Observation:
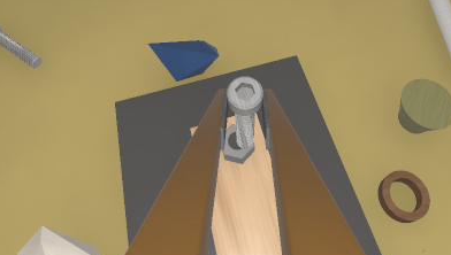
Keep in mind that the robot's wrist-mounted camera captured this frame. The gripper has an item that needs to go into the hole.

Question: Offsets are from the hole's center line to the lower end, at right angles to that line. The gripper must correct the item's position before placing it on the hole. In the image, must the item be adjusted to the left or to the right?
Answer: To the left
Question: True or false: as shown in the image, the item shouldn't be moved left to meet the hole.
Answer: False
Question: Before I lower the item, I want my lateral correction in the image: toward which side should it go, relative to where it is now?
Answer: The left.
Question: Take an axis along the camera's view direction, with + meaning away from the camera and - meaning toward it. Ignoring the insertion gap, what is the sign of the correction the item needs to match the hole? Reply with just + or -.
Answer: +
